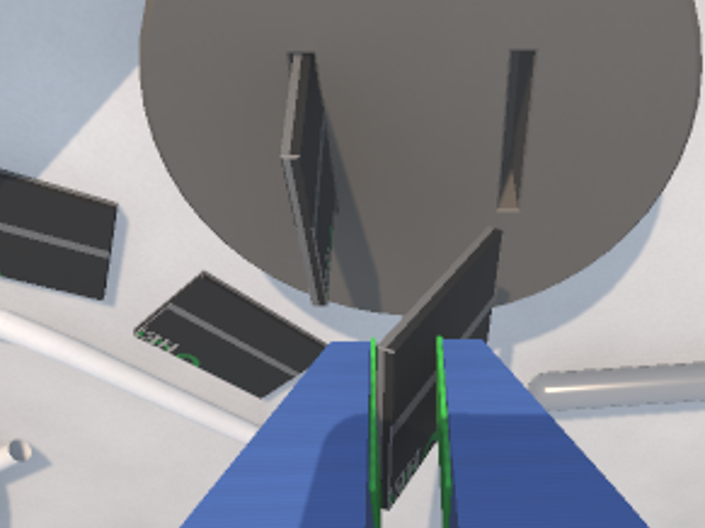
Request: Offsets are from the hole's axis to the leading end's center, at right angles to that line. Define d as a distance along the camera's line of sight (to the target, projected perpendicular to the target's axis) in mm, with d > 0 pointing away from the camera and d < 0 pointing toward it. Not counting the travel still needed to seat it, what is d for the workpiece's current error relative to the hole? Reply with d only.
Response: 15.4
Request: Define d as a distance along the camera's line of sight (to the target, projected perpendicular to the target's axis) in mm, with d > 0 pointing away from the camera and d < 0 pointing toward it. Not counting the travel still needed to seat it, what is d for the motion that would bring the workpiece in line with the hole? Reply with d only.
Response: -15.4
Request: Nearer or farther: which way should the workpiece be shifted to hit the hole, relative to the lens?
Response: Nearer
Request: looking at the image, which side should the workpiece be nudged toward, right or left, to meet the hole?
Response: right
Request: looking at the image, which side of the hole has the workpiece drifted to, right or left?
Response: left
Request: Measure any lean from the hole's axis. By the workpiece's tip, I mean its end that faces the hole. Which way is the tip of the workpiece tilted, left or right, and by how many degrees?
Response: Right, 23.0 degrees
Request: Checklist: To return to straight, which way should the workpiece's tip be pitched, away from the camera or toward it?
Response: The tip should be pitched 21.8° toward the camera.
